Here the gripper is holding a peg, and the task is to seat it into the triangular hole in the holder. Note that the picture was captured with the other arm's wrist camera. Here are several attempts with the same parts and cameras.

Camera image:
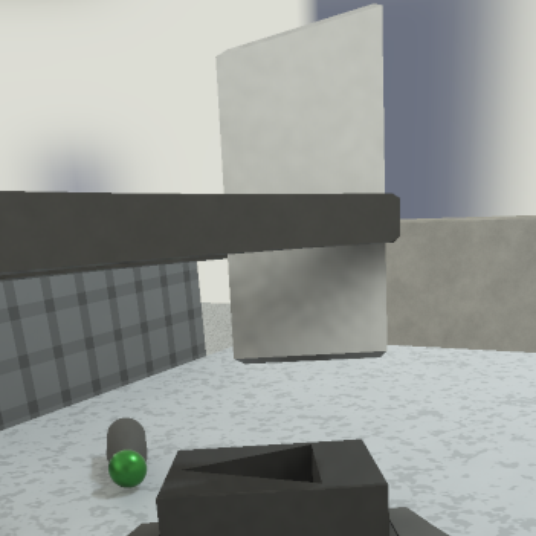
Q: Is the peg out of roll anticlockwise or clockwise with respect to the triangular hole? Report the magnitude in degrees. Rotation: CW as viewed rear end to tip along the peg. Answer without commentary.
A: 2.2° clockwise
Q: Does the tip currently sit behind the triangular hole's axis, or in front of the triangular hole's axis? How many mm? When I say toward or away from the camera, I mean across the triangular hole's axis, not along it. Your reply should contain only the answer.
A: 4 mm in front
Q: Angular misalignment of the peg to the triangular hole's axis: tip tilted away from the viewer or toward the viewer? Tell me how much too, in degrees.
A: 6.9° toward
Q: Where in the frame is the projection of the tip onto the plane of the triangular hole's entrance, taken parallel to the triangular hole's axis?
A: (333, 466)

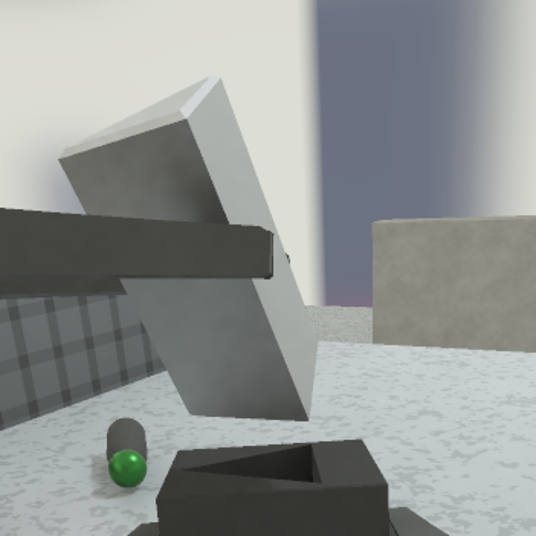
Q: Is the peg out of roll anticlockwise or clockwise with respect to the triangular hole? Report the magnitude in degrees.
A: 10.9° clockwise
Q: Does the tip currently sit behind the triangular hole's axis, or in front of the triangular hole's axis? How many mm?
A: 2 mm behind
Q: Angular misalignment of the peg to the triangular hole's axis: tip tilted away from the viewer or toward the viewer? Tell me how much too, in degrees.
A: 17.9° away
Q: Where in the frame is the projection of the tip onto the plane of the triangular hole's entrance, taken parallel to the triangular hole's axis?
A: (277, 462)

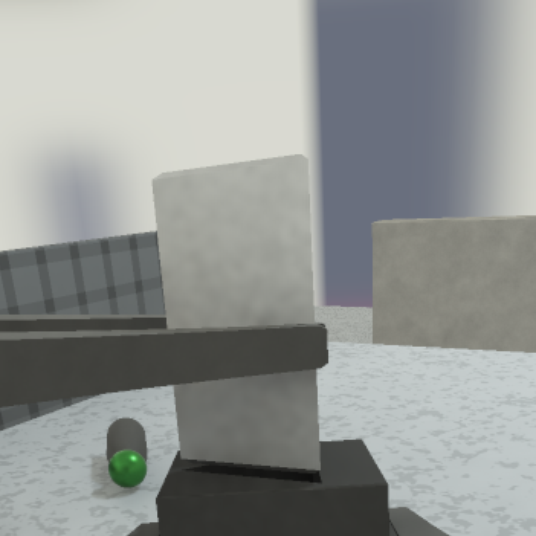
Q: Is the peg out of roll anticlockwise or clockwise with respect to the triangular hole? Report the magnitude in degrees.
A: 0.0°
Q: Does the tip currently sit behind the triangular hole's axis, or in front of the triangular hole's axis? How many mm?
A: 0 mm
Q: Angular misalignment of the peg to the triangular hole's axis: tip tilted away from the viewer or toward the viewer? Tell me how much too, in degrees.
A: 0.0°
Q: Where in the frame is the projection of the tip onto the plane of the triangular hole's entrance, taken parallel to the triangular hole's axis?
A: (270, 464)

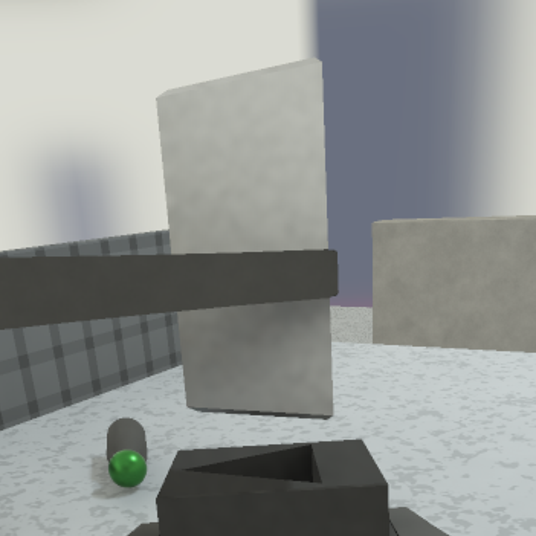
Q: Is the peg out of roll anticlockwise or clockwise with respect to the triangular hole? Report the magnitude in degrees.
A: 3.2° clockwise
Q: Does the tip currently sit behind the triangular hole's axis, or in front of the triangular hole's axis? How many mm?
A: 9 mm in front
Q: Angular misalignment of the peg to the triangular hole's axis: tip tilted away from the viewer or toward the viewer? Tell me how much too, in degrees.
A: 0.0°
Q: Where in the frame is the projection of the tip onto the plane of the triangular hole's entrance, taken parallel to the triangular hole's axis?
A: (286, 473)

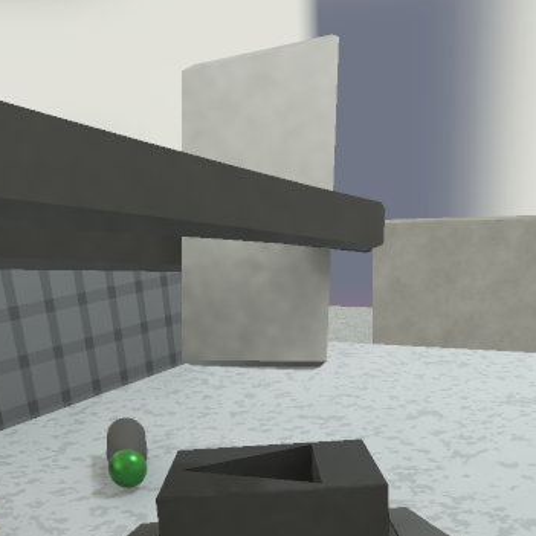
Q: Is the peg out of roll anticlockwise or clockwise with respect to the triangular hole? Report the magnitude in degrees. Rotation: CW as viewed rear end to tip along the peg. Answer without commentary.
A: 0.4° clockwise
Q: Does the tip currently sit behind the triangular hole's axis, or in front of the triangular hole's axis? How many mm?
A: 1 mm behind
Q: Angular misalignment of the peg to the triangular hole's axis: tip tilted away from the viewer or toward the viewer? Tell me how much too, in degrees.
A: 8.5° toward
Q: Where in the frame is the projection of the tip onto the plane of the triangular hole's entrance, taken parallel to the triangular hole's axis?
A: (279, 463)

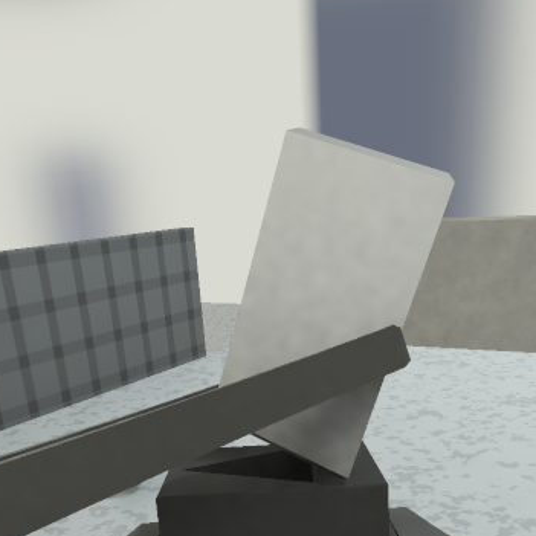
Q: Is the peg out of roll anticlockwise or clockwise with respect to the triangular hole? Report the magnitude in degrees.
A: 1.0° clockwise
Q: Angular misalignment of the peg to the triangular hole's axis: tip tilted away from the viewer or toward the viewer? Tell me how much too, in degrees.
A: 6.8° away
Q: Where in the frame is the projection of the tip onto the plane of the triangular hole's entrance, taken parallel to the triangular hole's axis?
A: (299, 463)

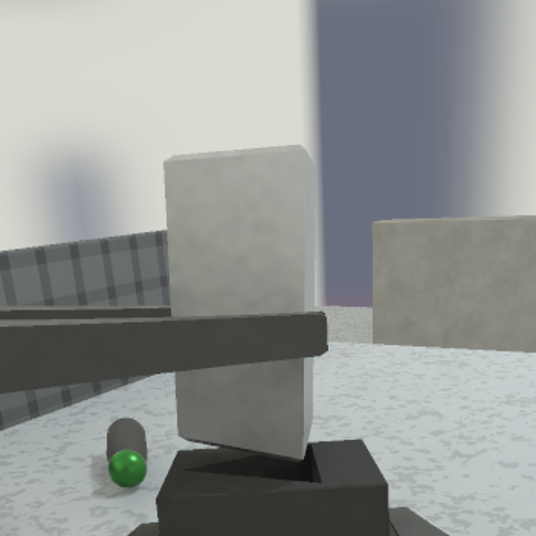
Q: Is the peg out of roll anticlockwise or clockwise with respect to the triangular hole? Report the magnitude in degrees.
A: 6.9° clockwise
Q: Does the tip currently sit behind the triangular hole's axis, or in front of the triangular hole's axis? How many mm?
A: 4 mm behind
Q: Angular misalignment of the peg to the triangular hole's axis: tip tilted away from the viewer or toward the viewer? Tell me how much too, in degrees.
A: 1.7° away
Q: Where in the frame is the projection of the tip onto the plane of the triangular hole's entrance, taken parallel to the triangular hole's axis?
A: (265, 460)

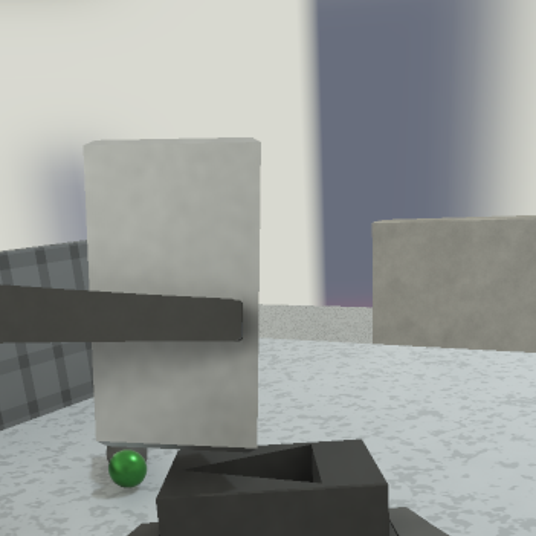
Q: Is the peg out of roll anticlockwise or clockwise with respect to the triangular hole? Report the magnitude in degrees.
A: 19.1° anticlockwise
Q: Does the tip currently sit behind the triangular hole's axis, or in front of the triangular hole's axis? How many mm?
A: 0 mm
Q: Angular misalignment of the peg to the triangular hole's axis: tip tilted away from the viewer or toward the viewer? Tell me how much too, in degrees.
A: 4.6° toward
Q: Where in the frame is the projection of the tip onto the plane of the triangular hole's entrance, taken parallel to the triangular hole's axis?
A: (191, 470)
